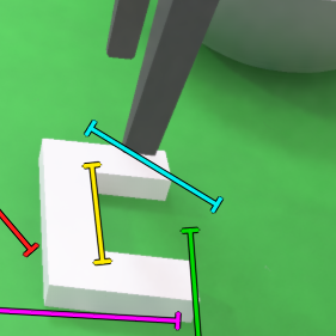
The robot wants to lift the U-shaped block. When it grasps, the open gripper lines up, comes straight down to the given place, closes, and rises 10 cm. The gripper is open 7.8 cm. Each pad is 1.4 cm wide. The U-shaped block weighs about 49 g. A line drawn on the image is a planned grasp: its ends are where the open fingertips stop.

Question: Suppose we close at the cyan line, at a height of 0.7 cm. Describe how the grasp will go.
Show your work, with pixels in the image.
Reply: Open fingertips: [90, 128] and [216, 204]
Way in: clear.
The fingers overlap it by 0.6 cm from their tips.
They meet a corner or a slope.
That's too steep for friction to hold.
Answer: It slips out as the fingers close.
